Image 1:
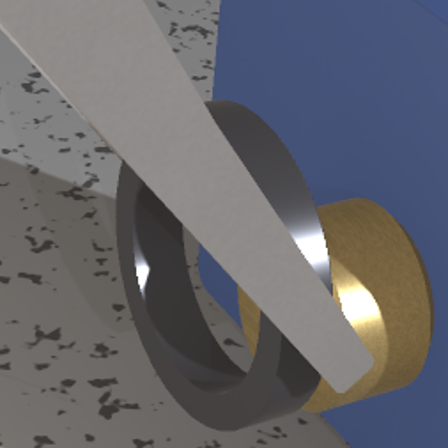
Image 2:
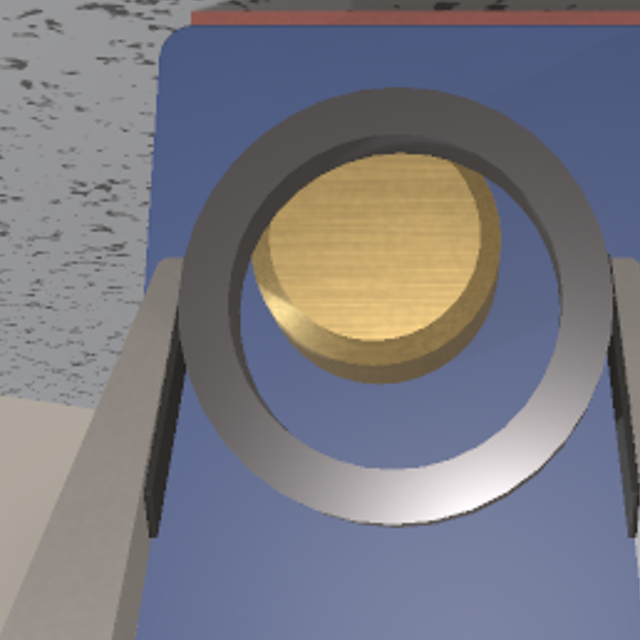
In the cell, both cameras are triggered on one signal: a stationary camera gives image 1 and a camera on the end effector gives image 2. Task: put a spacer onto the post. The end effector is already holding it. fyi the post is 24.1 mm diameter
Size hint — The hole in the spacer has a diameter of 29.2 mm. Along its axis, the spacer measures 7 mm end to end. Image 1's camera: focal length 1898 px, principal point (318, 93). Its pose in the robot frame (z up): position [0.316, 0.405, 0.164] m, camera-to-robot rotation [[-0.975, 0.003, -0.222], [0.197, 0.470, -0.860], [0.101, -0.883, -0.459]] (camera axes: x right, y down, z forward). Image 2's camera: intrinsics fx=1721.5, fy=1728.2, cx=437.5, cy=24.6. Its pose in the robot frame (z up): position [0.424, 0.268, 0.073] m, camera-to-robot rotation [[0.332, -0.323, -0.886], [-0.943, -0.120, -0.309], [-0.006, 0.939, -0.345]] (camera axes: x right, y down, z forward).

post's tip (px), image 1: (279, 318)
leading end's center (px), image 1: (244, 258)
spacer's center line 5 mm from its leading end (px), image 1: (207, 266)
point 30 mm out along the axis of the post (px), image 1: (49, 378)
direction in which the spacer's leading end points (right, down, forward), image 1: [0.83, -0.15, 0.54]
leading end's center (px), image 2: (399, 309)
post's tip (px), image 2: (374, 233)
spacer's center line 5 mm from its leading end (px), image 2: (396, 300)
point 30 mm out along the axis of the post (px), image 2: (355, 145)
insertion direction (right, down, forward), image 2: [0.01, 0.34, 0.94]
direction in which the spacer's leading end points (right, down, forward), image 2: [0.04, 0.32, 0.95]
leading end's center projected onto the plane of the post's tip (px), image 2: (401, 318)
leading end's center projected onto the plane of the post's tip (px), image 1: (274, 251)
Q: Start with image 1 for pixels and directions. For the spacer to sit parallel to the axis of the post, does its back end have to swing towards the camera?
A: no
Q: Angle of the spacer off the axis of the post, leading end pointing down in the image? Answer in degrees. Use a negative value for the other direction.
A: 0
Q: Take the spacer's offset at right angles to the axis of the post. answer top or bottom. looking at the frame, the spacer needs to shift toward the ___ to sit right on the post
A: bottom
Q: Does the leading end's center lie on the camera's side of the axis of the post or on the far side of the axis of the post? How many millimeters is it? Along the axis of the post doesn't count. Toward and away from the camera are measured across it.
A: 2.9 mm to the camera's side
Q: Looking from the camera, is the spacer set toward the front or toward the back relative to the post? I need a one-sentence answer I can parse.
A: It is set toward the front.
